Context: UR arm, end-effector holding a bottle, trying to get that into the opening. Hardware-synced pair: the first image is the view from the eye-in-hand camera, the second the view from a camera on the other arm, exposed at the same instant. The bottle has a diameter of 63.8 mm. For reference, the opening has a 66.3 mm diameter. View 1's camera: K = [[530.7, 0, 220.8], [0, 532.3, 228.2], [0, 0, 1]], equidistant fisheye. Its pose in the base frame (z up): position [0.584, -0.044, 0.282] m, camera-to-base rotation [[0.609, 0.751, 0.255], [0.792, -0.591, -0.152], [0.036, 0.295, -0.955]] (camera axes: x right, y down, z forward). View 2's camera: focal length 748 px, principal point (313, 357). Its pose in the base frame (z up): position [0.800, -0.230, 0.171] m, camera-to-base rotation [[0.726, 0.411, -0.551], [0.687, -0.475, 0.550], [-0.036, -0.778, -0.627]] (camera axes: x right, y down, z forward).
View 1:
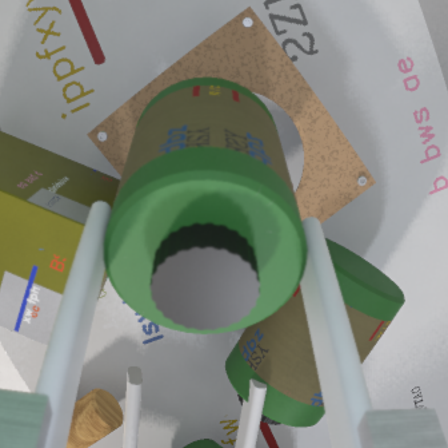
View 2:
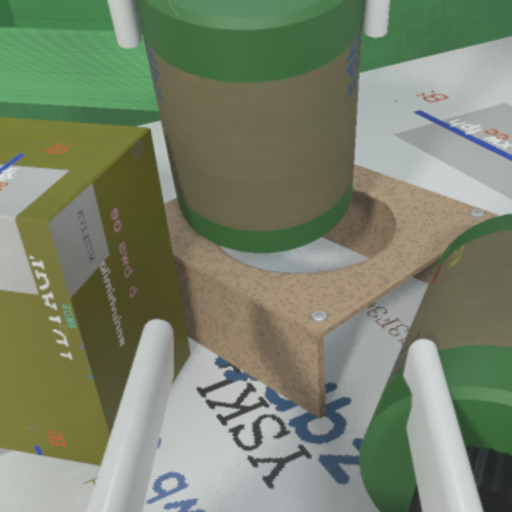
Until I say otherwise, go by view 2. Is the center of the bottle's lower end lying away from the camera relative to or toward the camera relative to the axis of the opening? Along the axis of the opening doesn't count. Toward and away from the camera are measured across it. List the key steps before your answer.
Leading end at (265, 191), opening at (305, 222)
Gap along the axis ≈ 9.0 mm
Pushed straight in, it lands at (267, 213)
Its miss has a component of 10.6 px away from the camera
Scale that way ≈ 1.3 px/mm
Offset = 10.6 / 1.3 = 8.2 mm
Final answer: Away
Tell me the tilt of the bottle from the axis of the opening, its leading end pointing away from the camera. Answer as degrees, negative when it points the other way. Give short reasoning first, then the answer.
If it were straight, the bottle would be seen about 64° from end-on
It's seen about 47° from end-on
Its back end leans 64 - 47 = 17° toward the camera, so its leading end points away from the camera
Final answer: 17
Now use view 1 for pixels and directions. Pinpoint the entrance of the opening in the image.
(234, 161)
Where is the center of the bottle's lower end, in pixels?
(206, 143)
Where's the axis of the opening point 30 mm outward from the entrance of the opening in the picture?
(239, 173)
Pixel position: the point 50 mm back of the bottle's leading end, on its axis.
(205, 202)
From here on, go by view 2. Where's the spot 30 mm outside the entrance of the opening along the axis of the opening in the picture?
(302, 143)
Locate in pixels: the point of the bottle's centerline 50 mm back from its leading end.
(256, 72)
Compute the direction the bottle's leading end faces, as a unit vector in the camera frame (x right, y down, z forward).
[0.00, 0.56, 0.83]
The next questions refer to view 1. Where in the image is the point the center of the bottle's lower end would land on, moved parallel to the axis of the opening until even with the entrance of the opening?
(206, 141)
